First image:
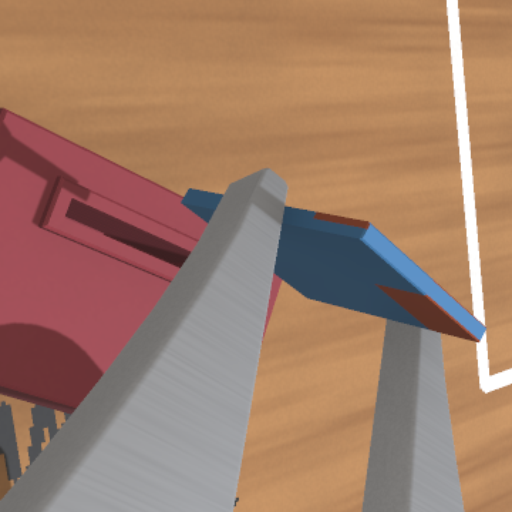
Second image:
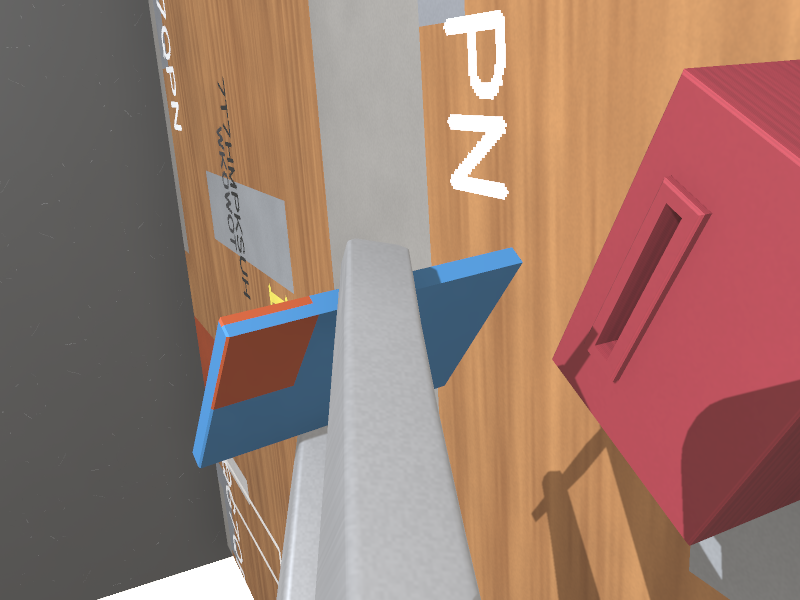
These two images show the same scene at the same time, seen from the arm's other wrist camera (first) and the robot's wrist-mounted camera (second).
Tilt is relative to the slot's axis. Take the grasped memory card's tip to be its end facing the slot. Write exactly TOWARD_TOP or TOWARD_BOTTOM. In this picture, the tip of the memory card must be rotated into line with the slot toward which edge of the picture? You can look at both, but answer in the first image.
TOWARD_BOTTOM

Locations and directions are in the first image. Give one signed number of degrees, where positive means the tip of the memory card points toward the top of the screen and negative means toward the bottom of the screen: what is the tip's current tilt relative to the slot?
7

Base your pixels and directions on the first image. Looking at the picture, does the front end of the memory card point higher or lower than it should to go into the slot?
higher

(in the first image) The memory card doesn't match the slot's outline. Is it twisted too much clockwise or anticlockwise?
clockwise
